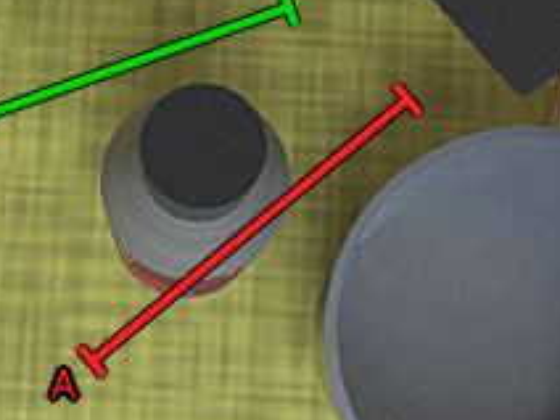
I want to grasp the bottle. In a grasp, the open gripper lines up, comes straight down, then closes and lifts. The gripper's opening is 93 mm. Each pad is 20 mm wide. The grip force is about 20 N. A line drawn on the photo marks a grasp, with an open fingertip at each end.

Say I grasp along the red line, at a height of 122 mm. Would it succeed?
No
